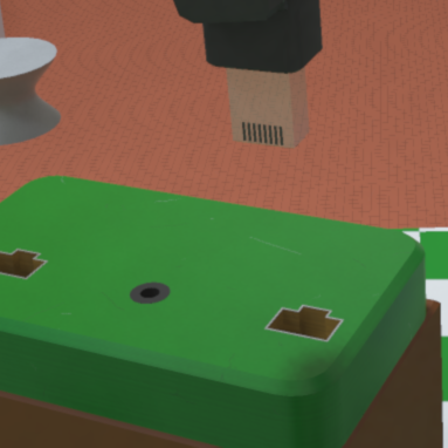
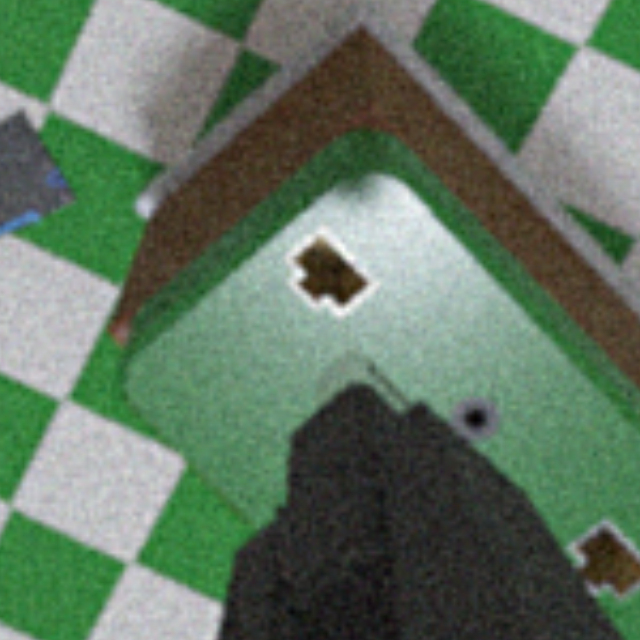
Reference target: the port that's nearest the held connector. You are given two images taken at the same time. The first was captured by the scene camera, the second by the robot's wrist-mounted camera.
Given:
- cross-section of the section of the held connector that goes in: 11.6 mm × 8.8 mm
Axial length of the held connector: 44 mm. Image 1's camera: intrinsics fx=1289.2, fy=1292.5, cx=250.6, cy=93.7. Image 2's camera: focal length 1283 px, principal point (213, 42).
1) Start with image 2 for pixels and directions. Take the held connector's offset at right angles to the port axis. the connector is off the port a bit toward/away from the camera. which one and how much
toward, 1.5 mm
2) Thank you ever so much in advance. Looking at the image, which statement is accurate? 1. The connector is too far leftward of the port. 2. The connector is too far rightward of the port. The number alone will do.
2
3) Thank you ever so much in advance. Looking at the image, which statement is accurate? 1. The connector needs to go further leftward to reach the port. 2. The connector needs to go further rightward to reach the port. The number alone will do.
1
